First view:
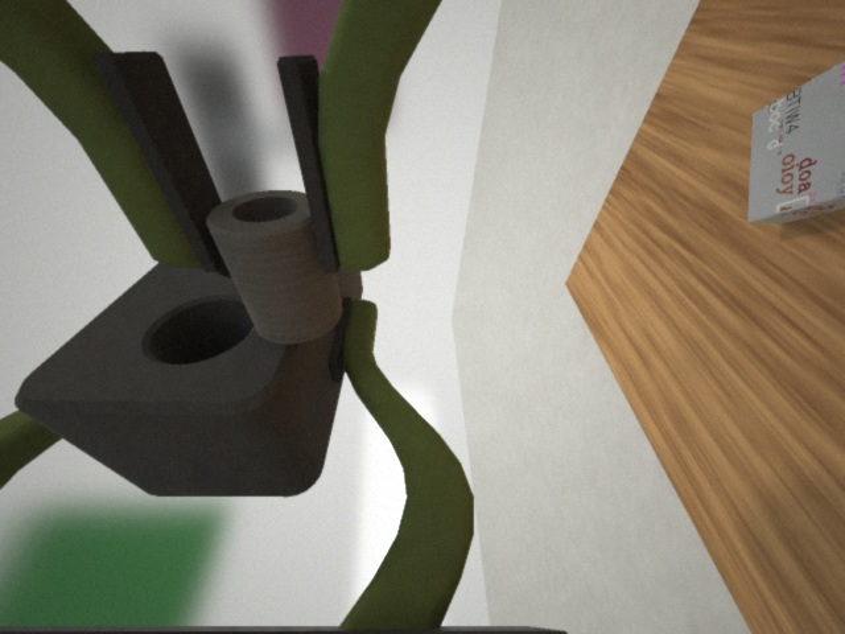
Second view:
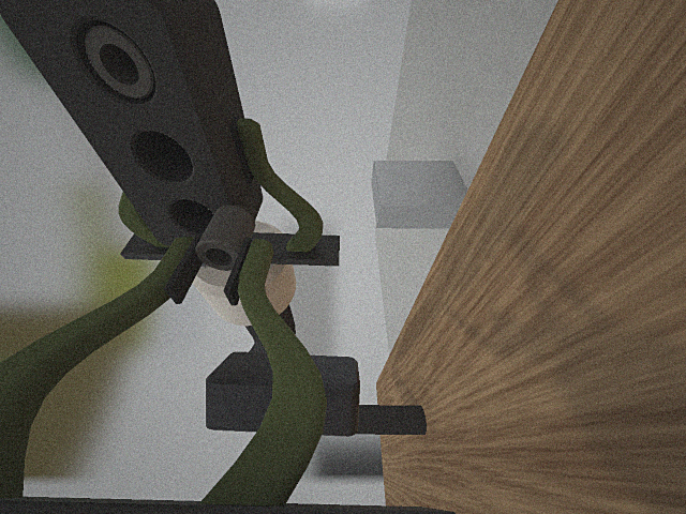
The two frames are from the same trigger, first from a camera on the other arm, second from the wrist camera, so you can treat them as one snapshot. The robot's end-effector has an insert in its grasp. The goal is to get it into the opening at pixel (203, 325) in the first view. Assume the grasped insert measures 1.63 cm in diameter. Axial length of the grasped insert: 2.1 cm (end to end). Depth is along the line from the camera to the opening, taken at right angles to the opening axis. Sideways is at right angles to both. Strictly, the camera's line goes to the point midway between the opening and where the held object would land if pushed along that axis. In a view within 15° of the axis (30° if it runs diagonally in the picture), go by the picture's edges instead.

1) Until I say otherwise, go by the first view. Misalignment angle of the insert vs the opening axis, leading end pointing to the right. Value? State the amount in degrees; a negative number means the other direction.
0
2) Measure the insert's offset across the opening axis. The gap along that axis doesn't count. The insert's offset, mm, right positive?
16.4 mm
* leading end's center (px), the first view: (299, 313)
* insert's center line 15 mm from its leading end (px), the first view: (277, 243)
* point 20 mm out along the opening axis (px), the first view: (144, 229)
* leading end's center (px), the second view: (235, 221)
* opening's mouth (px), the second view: (193, 218)
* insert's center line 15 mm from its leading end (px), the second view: (224, 246)
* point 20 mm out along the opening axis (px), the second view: (172, 252)
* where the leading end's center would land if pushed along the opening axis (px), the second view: (237, 217)
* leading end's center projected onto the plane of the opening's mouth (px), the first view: (302, 322)
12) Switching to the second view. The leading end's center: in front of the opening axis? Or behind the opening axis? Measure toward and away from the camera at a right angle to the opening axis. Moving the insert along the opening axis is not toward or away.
in front
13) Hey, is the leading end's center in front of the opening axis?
yes
